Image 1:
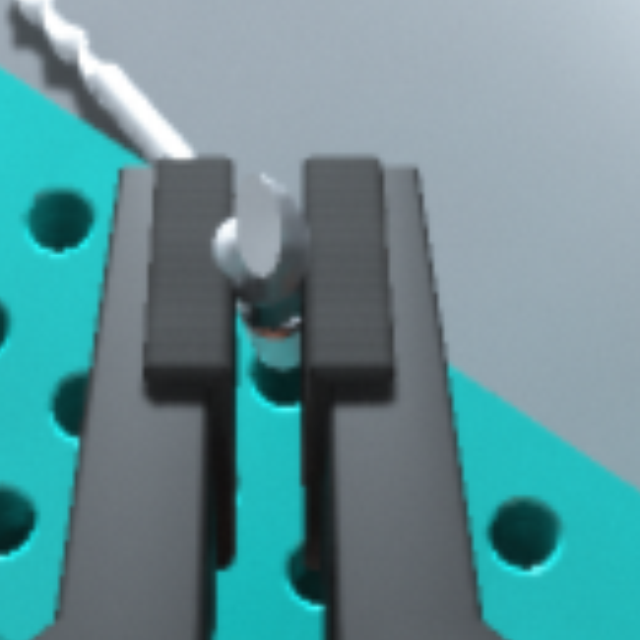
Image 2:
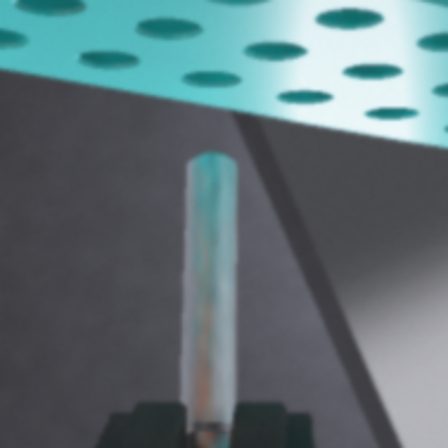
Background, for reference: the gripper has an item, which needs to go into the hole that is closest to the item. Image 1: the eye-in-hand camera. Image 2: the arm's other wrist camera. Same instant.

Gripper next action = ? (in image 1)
Tilt the item's rear end 13° further from the camera, pivoting on its leading end. Then slide it straight in.
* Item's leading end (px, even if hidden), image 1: (283, 337)
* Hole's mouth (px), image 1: (286, 373)
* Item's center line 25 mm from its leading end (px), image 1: (277, 314)
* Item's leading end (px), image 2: (212, 161)
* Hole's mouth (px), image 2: (211, 79)
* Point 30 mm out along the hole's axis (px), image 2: (204, 293)
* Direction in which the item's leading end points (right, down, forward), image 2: [-0.03, -0.79, 0.61]
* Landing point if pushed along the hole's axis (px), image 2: (214, 80)
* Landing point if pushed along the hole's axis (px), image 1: (282, 370)
